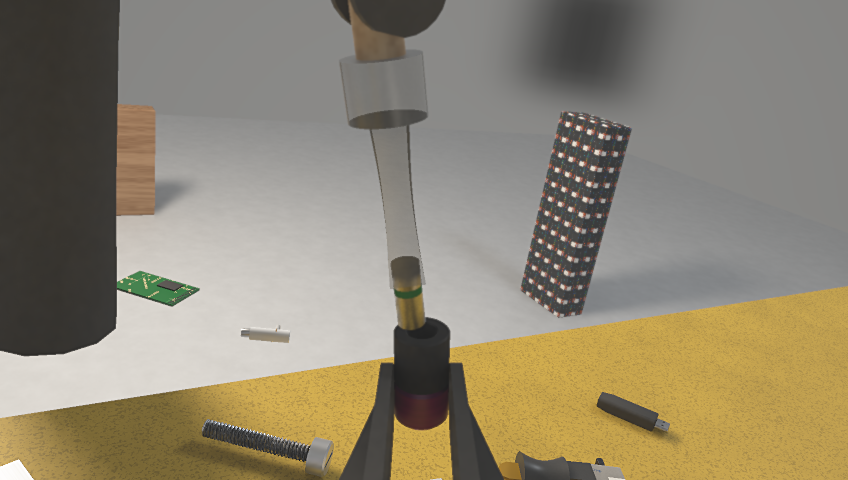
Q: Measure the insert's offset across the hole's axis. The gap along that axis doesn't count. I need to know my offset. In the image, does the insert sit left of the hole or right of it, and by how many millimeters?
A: Left of it, 2.3 mm
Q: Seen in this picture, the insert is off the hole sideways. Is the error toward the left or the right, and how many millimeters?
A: Toward the left, 2.3 mm
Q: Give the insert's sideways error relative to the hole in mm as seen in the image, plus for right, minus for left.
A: -2.3 mm
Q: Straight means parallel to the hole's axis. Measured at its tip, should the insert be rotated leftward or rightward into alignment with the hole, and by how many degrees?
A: Leftward, 6°
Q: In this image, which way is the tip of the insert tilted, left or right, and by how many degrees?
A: Right, 6 degrees
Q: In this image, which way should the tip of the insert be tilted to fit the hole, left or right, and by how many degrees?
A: Left, 6 degrees
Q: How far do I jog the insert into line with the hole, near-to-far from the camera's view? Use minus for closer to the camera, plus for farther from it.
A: +2.3 mm
